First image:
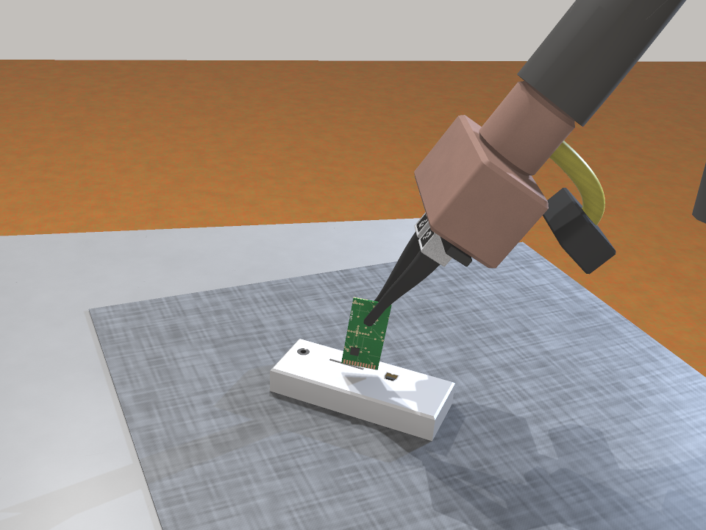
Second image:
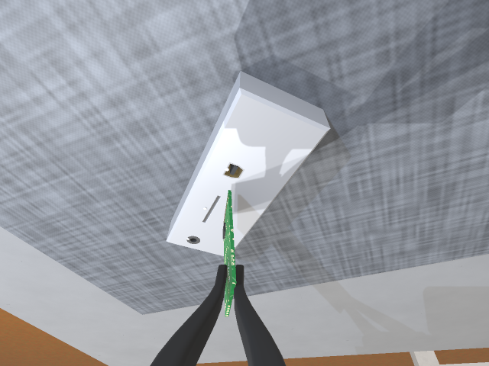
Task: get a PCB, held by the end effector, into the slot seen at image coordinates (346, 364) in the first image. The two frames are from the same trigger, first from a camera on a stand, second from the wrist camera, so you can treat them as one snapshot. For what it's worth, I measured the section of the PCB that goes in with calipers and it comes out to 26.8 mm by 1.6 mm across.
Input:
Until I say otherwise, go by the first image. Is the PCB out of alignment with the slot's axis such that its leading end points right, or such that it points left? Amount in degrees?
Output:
5.4 degrees left
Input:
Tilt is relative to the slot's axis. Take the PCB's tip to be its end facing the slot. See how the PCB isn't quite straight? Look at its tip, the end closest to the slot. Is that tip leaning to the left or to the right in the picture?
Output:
Left
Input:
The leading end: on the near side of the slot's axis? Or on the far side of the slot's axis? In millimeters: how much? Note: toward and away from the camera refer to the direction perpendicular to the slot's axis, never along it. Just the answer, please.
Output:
9.6 mm to the near side
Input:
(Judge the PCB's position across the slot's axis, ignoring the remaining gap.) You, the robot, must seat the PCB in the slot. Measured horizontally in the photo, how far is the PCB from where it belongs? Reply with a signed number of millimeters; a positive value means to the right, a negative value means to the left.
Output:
+9.7 mm
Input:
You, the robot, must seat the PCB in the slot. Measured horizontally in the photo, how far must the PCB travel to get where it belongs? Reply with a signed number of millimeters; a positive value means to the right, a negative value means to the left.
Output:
-9.7 mm
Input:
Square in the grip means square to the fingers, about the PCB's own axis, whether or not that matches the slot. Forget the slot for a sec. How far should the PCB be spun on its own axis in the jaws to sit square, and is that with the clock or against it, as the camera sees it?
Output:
8.9 degrees against the clock
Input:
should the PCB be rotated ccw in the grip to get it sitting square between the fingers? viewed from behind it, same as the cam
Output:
yes
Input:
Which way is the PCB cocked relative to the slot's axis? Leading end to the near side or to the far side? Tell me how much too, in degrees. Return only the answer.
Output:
4.2 degrees to the far side
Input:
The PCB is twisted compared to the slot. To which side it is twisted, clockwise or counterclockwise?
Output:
Counterclockwise
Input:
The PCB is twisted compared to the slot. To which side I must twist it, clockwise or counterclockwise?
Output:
Clockwise
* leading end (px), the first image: (359, 366)
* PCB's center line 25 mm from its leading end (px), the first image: (365, 338)
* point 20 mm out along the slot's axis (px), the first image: (347, 341)
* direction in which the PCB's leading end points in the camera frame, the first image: [-0.15, 0.84, 0.53]
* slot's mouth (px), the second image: (211, 210)
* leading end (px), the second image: (227, 207)
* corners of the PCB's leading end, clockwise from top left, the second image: (228, 189), (231, 189), (225, 223), (223, 223)
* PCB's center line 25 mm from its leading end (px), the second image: (228, 241)
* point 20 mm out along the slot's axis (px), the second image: (207, 237)
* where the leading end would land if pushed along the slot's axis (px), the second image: (227, 200)
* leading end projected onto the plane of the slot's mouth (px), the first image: (359, 372)
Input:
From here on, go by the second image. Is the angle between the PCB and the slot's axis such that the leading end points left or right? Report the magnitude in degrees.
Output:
4.0 degrees left
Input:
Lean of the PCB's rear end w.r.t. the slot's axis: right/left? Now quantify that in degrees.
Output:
4.0 degrees right
